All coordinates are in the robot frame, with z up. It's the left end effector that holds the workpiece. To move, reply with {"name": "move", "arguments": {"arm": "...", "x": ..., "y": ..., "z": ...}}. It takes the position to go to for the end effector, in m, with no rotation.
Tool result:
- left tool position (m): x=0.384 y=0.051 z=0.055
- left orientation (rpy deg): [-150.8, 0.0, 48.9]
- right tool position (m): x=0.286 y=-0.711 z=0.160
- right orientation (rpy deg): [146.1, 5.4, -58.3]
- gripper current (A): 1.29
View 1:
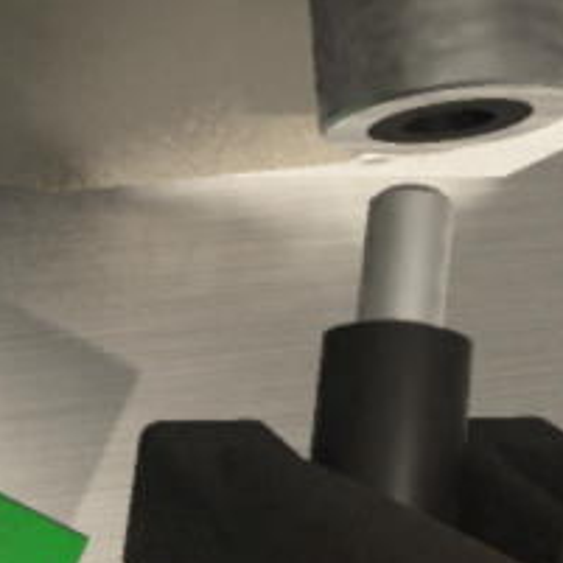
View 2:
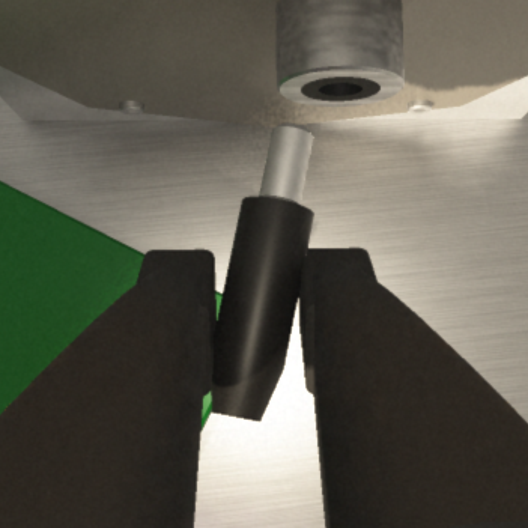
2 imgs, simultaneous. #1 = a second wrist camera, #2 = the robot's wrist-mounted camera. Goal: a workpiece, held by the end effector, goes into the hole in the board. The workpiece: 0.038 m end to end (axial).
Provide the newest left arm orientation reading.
[-150.8, 0.0, 48.9]
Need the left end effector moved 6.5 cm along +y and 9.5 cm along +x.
{"name": "move", "arguments": {"arm": "left", "x": 0.479, "y": 0.116, "z": 0.055}}
